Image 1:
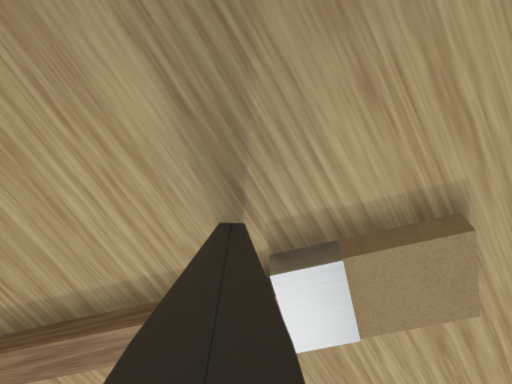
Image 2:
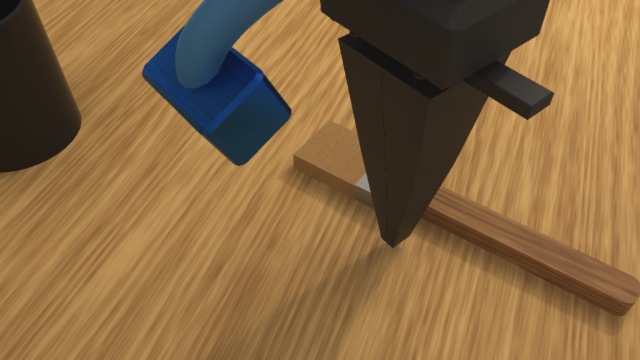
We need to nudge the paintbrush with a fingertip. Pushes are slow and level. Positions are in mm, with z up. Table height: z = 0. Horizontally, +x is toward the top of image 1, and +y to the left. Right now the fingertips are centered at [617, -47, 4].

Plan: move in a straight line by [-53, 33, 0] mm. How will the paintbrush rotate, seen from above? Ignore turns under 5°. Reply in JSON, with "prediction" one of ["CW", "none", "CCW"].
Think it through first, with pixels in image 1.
The push goes from [232, 235] to [156, 343].
In image 1, it goes mostly down.
The center of mass is at [257, 309].
The push's line passes left of the center of mass.
Pushing down, left of the center of mass, turns it counterclockwise.
Answer: {"prediction": "CCW"}

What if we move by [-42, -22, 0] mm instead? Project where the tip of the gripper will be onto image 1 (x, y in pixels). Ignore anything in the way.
[290, 324]

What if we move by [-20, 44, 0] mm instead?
[118, 279]

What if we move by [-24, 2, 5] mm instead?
[228, 297]
